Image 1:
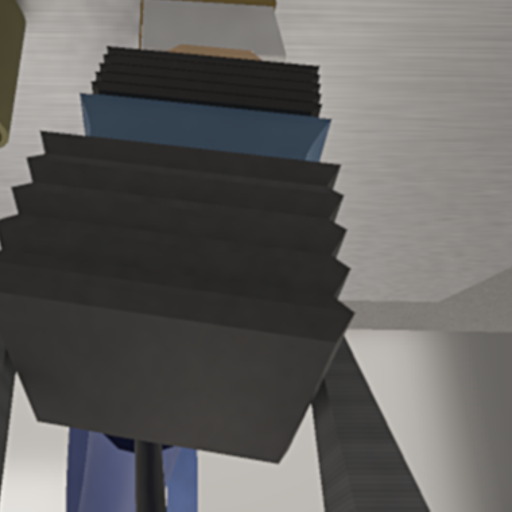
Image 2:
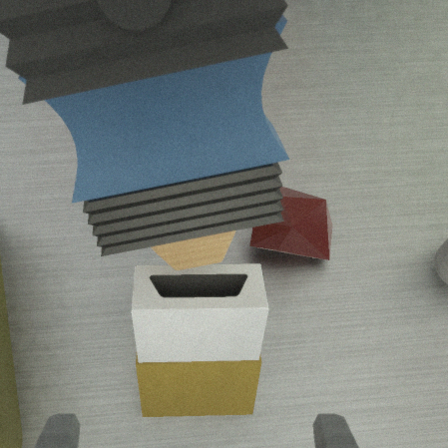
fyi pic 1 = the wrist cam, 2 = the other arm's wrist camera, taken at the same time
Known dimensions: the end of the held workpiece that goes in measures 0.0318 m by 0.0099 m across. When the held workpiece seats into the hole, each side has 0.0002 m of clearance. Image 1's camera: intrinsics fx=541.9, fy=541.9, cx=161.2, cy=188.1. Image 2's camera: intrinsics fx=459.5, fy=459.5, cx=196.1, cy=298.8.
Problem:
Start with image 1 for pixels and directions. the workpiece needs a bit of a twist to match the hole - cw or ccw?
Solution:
cw
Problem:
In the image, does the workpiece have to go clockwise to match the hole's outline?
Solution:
Yes.
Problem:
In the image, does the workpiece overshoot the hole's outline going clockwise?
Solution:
No.
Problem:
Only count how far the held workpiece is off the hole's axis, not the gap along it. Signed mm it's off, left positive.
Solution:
-2.1 mm
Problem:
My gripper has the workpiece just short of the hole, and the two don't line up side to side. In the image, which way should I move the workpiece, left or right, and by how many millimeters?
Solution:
Left, 2.1 mm
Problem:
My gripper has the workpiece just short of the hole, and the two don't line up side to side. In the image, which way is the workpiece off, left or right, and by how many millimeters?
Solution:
Right, 2.1 mm
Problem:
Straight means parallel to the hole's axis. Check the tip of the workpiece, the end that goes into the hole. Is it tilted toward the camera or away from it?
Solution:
Away from it
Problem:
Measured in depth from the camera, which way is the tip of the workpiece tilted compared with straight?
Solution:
Away from the camera
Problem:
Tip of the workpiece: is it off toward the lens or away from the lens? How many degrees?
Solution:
Away from the lens, 3.9°
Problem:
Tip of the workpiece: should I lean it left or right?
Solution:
Left.
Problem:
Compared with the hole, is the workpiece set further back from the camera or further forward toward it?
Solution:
Further forward
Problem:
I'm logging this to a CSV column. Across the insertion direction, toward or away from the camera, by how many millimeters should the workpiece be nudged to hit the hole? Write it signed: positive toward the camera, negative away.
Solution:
-9.5
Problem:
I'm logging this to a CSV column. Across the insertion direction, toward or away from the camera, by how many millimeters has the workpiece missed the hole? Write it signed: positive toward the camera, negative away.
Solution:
9.5
